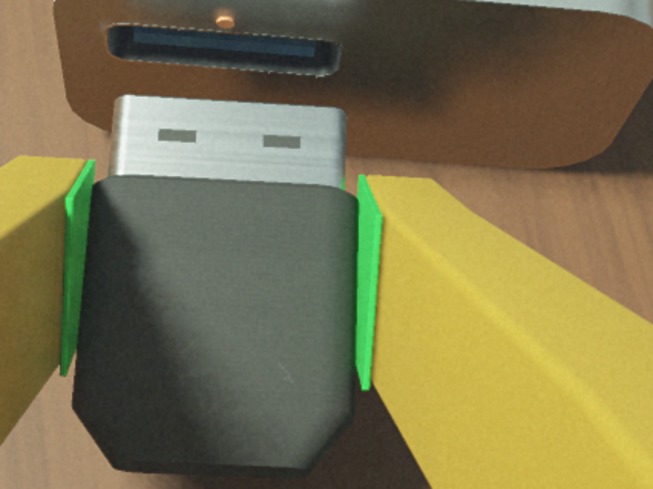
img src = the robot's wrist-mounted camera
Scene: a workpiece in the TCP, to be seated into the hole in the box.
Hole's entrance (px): [224, 50]
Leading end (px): [231, 113]
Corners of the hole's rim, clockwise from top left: [105, 23], [343, 42], [336, 76], [109, 58]
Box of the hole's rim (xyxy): [105, 23, 343, 76]
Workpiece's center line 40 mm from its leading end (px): [211, 456]
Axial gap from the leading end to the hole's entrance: 8 mm
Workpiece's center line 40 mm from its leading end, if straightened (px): [204, 452]
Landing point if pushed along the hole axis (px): [235, 52]
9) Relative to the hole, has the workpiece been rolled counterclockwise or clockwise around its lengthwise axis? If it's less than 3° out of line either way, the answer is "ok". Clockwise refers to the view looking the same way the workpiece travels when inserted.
ok
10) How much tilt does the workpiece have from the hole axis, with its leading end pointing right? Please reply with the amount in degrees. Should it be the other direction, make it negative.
-1
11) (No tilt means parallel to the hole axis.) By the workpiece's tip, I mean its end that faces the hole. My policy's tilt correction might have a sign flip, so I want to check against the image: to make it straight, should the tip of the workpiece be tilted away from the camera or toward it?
The tip should be tilted away from the camera.
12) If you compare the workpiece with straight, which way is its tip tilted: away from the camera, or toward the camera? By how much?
Toward the camera, 3 degrees
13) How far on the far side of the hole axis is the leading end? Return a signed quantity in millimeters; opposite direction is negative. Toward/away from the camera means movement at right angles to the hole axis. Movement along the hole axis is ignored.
0
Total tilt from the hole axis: 3°
